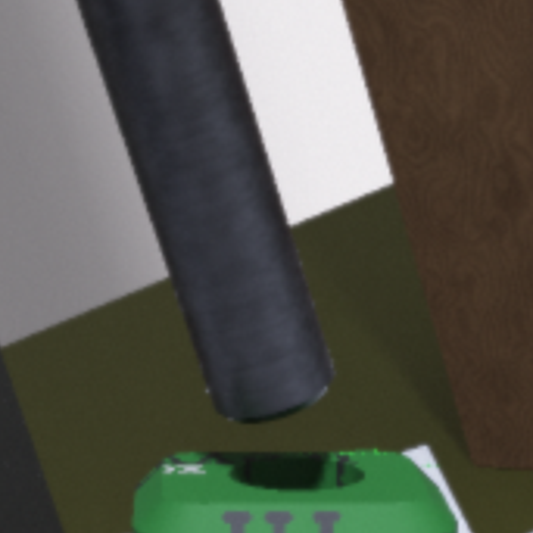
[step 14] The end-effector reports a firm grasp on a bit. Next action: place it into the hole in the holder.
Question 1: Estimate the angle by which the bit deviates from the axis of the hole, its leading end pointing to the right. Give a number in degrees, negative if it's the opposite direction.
17
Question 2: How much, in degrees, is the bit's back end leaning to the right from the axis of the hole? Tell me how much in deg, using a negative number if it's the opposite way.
-17
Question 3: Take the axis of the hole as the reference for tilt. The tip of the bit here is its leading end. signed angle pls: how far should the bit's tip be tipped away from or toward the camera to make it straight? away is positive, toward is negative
-11°
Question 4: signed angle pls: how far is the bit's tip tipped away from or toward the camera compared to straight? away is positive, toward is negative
+11°
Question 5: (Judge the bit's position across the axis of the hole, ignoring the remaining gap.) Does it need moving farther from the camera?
No.
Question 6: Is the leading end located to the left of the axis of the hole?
Yes
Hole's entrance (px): (296, 474)
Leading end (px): (277, 400)
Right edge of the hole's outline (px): (365, 474)
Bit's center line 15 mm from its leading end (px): (220, 222)
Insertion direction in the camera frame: [0.00, 0.97, 0.25]
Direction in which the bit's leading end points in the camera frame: [0.30, 0.87, 0.40]
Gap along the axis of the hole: 5.4 mm
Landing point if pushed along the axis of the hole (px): (277, 467)
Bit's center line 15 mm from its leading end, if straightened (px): (278, 206)
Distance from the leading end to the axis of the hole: 2.7 mm
